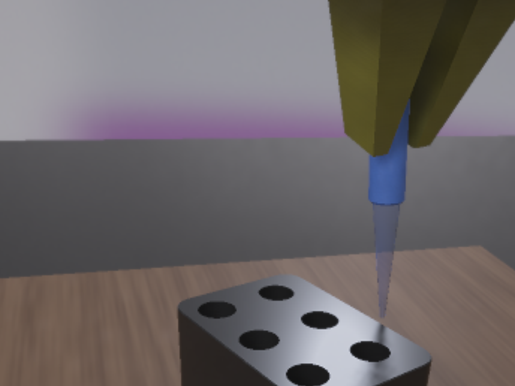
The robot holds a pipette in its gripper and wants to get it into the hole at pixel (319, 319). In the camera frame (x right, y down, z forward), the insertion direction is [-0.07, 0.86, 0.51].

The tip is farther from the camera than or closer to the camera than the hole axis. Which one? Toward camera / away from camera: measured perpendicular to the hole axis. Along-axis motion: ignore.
Farther

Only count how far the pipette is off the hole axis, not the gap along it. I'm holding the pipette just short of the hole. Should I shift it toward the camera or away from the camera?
I should shift it toward the camera.

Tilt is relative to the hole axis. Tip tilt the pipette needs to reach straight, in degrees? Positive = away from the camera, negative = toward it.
+2.9°

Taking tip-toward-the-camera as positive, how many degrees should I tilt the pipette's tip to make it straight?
-2.9 degrees

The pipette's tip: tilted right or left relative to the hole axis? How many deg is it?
4.4° right

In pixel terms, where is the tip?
[382, 317]

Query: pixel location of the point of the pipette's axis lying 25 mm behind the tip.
[384, 263]

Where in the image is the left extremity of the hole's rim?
[300, 318]

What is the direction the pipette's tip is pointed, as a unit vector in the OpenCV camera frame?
[0.01, 0.89, 0.46]

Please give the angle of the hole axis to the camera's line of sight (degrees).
62.3

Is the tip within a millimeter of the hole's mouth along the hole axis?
Yes

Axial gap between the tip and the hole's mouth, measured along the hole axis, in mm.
0.8 mm

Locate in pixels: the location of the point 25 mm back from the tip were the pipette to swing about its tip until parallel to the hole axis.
[388, 264]

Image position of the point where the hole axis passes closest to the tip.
[319, 318]

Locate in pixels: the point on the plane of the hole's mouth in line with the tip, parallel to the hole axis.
[382, 318]
